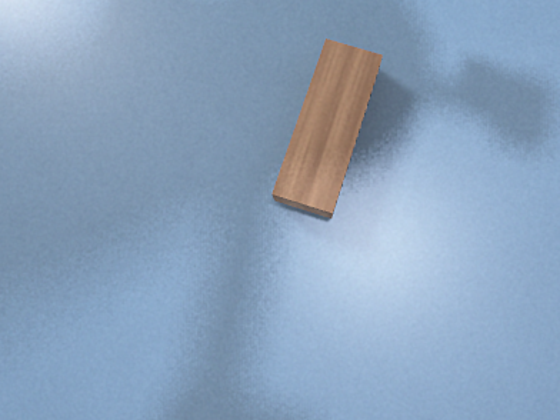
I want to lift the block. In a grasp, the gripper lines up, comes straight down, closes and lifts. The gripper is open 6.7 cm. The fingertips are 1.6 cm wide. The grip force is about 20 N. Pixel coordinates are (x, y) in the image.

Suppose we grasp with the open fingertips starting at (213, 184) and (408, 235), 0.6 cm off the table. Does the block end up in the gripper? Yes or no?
Yes
